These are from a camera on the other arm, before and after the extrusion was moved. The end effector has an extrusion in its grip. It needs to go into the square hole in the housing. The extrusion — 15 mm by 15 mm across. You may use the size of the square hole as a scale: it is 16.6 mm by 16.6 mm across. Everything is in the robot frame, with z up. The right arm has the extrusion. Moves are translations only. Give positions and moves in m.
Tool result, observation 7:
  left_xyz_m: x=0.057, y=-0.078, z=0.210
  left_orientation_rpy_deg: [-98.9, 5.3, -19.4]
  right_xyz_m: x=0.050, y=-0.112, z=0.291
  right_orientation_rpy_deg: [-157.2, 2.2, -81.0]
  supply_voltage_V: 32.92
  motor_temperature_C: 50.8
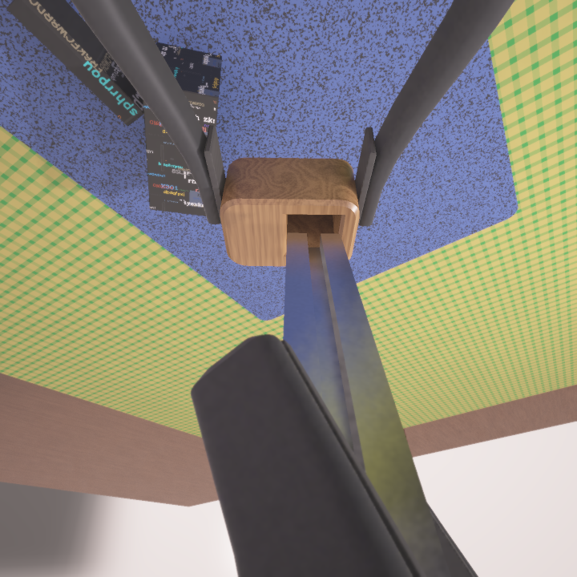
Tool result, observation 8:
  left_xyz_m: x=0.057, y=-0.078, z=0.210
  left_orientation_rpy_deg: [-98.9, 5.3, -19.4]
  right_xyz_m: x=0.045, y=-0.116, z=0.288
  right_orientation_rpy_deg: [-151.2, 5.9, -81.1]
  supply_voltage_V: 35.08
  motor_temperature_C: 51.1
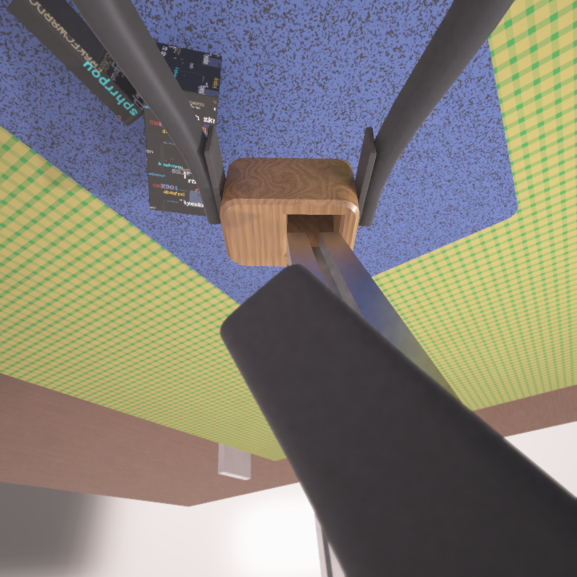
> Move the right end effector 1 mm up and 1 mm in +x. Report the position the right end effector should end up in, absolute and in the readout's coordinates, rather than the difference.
x=0.046, y=-0.116, z=0.289
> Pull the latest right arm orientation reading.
[-151.2, 5.9, -81.1]
